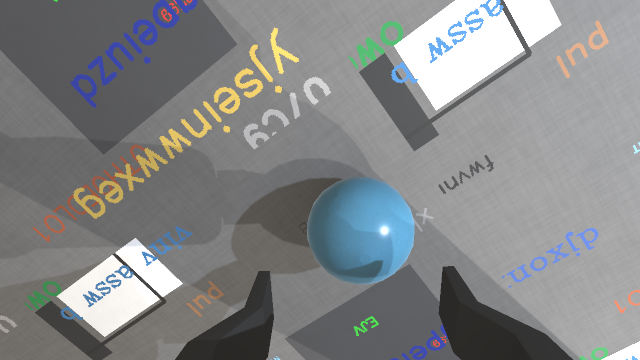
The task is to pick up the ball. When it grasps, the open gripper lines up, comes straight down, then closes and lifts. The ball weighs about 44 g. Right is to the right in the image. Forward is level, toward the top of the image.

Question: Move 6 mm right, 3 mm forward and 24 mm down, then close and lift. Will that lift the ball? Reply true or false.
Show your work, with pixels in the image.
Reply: Open fingertips: (291, 255) and (441, 251)
Their height above the table: 48 mm
Way in: clear.
The fingers overlap it by 4 mm from their tips.
They meet a corner or a slope.
That's too steep for friction to hold.
Answer: false

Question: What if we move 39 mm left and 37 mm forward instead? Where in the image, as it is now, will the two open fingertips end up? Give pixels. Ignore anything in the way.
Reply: (159, 210) and (341, 205)

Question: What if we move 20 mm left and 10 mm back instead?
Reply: (223, 316) and (387, 312)

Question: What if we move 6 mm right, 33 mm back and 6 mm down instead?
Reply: (290, 348) and (442, 345)

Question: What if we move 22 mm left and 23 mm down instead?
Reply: (228, 262) and (377, 258)
